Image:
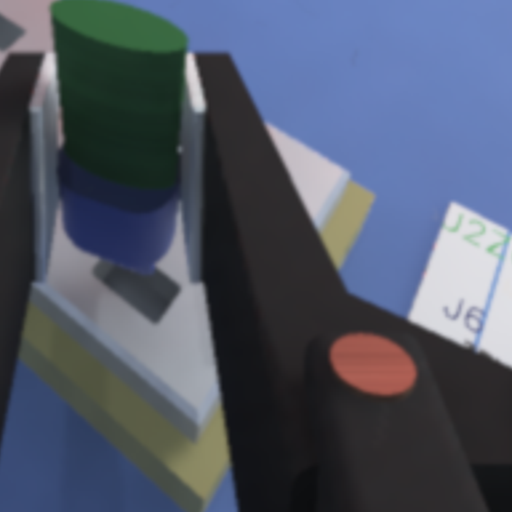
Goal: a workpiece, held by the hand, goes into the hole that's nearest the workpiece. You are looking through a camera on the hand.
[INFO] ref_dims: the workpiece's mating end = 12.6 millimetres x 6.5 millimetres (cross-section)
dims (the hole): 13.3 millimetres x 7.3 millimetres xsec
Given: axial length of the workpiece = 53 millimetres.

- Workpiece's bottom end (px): (119, 246)
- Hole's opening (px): (135, 279)
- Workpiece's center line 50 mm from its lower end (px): (117, 41)
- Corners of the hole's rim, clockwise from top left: (117, 237), (183, 287), (156, 326), (89, 272)
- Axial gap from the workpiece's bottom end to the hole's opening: 7.4 mm
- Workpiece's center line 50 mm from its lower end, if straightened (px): (116, 40)
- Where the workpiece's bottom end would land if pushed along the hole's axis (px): (120, 267)
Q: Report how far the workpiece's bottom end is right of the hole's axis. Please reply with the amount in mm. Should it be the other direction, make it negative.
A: -2.5
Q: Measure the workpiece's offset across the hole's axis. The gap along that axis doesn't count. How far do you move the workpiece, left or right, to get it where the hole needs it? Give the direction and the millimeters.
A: 2.5 mm right
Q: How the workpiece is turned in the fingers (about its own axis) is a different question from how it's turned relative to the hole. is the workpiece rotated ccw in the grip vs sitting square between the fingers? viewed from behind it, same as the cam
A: no
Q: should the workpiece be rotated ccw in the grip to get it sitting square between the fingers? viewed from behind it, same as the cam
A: yes
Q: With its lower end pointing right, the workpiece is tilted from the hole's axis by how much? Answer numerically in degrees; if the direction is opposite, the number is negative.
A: 0
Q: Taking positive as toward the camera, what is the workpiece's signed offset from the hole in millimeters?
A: -1.9 mm
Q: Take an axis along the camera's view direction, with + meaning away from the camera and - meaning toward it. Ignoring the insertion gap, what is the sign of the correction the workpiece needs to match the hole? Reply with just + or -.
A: -
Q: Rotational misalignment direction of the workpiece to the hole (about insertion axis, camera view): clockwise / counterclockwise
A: counterclockwise
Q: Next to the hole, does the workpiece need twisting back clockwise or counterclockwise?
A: clockwise
